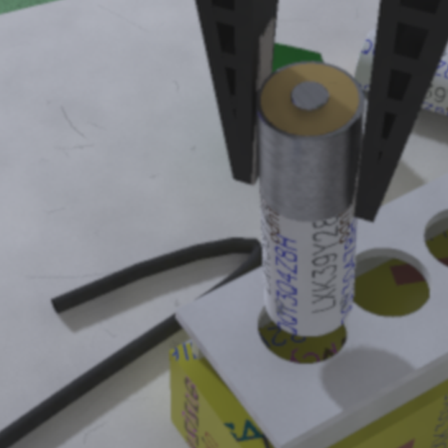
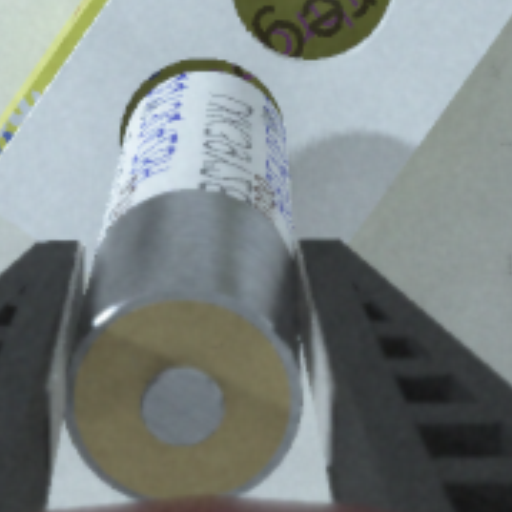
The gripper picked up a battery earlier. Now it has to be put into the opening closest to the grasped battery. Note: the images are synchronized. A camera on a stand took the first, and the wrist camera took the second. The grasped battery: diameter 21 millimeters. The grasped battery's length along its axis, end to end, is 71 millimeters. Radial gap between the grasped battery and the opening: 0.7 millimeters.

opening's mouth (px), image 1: (302, 326)
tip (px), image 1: (308, 299)
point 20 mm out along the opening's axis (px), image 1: (308, 275)
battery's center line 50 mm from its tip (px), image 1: (309, 165)
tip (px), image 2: (206, 148)
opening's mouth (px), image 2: (202, 139)
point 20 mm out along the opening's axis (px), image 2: (204, 176)
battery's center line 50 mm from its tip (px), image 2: (191, 308)
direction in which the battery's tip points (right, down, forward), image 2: [-0.02, -0.20, 0.98]
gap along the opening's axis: 10 mm
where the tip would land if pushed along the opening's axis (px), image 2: (205, 132)
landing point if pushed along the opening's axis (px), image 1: (305, 323)
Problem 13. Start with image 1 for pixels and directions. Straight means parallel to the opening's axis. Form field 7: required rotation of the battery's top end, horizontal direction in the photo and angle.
Right, 4°
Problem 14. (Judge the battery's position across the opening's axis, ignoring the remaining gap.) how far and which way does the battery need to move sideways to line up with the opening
1 mm left
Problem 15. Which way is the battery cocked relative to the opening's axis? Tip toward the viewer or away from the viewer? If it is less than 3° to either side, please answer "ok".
away
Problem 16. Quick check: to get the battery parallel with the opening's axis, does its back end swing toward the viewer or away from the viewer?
away
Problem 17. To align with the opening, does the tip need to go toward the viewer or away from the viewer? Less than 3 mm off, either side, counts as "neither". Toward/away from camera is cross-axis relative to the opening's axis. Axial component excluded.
neither
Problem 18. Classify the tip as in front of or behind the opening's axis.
behind
